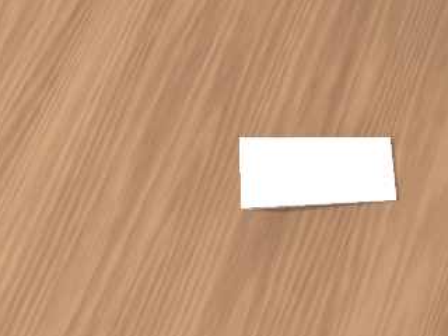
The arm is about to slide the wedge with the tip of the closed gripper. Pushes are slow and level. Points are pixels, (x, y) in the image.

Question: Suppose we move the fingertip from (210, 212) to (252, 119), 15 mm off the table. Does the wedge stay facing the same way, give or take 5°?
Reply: No.
